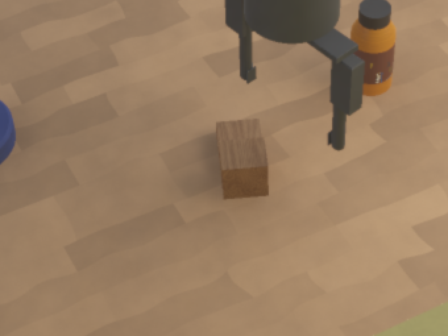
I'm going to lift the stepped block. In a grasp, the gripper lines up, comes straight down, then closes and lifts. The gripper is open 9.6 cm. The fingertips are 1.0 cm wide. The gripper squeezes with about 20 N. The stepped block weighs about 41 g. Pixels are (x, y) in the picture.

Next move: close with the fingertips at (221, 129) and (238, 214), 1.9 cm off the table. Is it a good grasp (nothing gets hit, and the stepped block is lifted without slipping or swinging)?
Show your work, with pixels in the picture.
Way in: clear.
The fingers overlap it by 1.8 cm from their tips.
Width at the pads: 3.2 cm
Once gripped, the pads press on it head-on.
Weight: about 41 g
Center of mass: (242, 160), 1.8 cm horizontally from the middle of where it's gripped
The pads can hold that.
Answer: Yes.
